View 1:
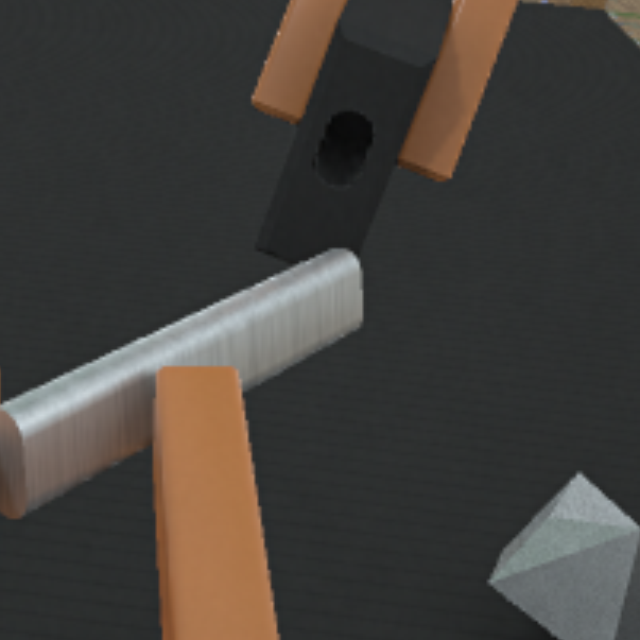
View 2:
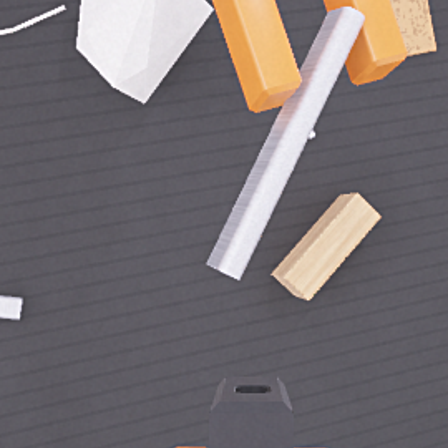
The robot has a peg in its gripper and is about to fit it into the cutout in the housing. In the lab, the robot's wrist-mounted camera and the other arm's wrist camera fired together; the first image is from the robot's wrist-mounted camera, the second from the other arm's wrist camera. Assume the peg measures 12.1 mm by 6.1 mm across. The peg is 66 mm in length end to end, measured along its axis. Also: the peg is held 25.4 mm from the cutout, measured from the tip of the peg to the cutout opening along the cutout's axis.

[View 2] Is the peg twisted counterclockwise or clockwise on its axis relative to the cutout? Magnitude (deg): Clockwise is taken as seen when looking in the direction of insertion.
counterclockwise, 26°
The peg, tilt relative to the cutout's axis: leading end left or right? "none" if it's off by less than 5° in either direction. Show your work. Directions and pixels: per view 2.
Leading end at (222, 272)
50 mm back along its center line: (316, 78)
If it were straight, that would be at (225, 55)
The difference has a component of 91.6 px right
At about 4.31 px/mm, that's 91.6 / 4.31 = 21.3 mm
Its tail end leans asin(21.3 / 50) = 25° that way, so its leading end points left
Answer: left
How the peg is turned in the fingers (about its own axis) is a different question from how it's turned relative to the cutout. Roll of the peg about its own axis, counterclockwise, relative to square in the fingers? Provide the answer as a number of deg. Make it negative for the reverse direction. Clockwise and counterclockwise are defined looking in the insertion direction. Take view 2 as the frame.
7
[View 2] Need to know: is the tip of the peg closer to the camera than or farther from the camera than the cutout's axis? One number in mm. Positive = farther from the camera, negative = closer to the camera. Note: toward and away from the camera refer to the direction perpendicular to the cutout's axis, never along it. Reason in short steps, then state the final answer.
View 2: leading end at (222, 272), cutout at (252, 388)
View 1: leading end at (343, 289), cutout at (343, 149)
Let g be the gap along the axis, d the offset away from view 2's camera, and s the offset to the right in view 2
s ≈ -6.9 mm
In view 2 it looks 26.3 mm out along the axis: 0.99 g + 0.14 d = 26.3
In view 1 it looks 18.3 mm out along the axis: 0.43 g + 0.9 d + 0.03 s = 18.3
Solving: g = 25.4 mm, d = 8.4 mm
Answer: 8.4
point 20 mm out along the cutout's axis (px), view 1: (321, 205)
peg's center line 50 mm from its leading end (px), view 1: (106, 411)
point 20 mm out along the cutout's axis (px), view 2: (253, 296)
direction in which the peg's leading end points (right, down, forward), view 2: [-0.43, 0.90, -0.04]
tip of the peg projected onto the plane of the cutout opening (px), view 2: (221, 383)
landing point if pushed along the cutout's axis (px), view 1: (369, 211)
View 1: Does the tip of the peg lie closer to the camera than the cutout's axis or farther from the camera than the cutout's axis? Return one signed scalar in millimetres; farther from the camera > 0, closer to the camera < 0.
8.5
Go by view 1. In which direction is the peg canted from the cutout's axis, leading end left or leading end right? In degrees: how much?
right, 25°
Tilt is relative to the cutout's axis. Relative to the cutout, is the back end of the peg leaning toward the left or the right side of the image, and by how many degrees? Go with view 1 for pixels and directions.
Toward the left side, 25 degrees
